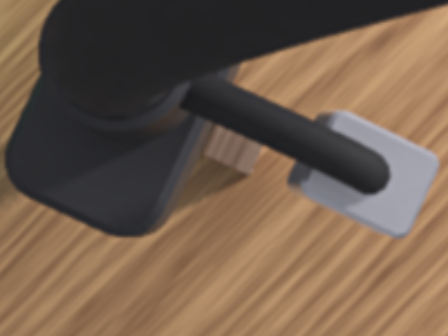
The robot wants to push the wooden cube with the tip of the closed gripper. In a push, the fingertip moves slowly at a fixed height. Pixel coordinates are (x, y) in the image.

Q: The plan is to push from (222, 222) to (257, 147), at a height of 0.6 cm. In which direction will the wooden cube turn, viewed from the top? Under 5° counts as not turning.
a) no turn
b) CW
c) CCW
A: c
